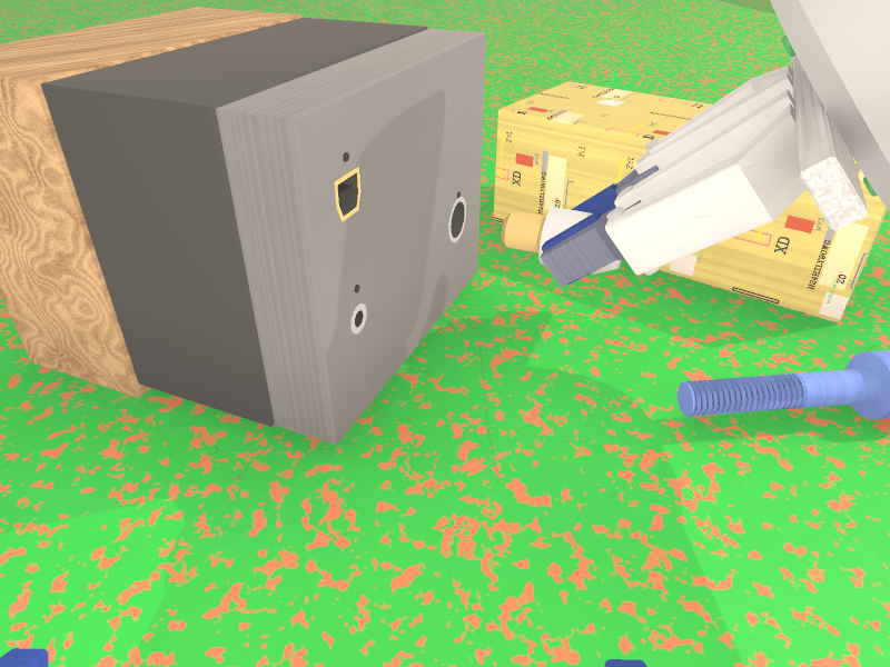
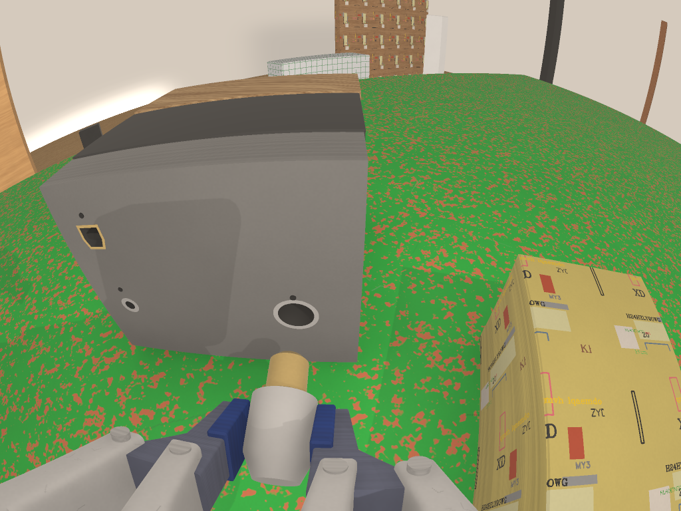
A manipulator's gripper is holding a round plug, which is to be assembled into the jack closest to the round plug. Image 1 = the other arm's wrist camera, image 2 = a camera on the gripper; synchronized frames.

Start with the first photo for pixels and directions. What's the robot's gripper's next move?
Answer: It's lined up and straight, so push it straight in.
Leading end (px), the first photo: (505, 228)
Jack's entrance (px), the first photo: (457, 219)
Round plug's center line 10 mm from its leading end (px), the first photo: (535, 233)
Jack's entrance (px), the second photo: (296, 315)
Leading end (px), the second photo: (290, 358)
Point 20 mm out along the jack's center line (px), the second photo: (289, 367)
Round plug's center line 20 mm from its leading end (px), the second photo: (282, 420)
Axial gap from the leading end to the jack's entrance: 17 mm
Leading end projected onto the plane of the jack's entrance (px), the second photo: (295, 315)
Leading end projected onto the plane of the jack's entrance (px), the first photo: (457, 219)
